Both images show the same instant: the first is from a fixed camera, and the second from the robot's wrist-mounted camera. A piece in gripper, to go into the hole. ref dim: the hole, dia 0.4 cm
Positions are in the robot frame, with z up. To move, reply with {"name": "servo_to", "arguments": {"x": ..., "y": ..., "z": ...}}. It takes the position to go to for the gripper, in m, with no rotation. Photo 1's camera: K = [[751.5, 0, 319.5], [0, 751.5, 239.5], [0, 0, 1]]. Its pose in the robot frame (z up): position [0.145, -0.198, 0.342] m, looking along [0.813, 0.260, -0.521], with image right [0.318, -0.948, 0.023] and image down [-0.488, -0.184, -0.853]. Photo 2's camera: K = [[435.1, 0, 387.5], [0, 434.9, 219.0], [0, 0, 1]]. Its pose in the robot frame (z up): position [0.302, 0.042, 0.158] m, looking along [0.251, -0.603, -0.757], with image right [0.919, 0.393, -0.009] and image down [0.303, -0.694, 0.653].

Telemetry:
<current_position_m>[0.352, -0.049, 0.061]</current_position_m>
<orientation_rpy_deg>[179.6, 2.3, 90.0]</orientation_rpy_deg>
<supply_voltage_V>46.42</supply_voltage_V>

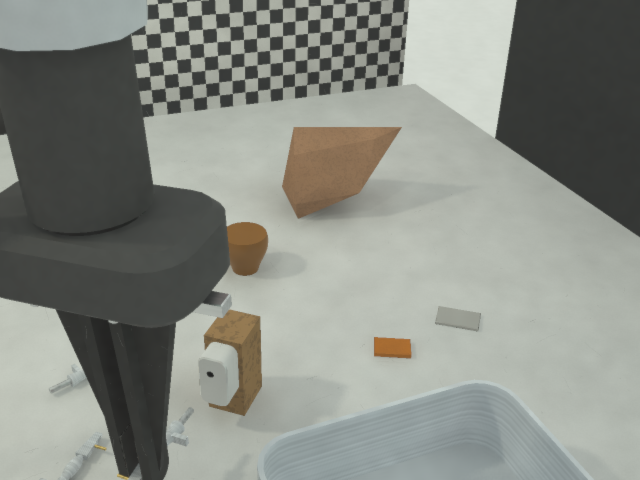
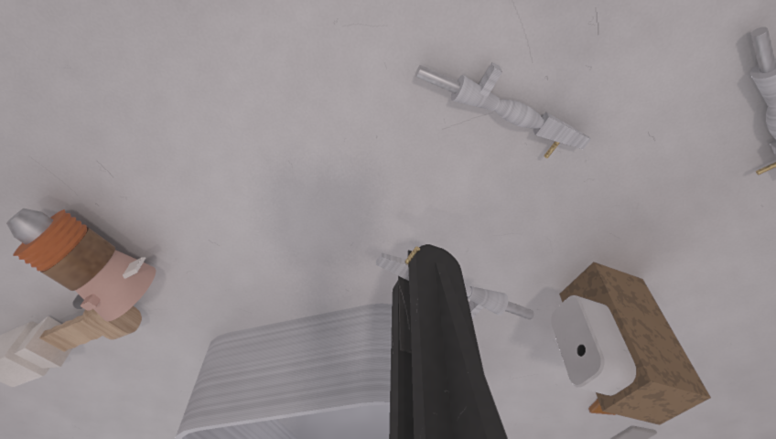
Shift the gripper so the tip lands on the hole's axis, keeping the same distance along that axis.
{"name": "servo_to", "arguments": {"x": 0.352, "y": -0.051, "z": 0.069}}

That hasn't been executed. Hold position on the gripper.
{"name": "servo_to", "arguments": {"x": 0.352, "y": -0.049, "z": 0.061}}
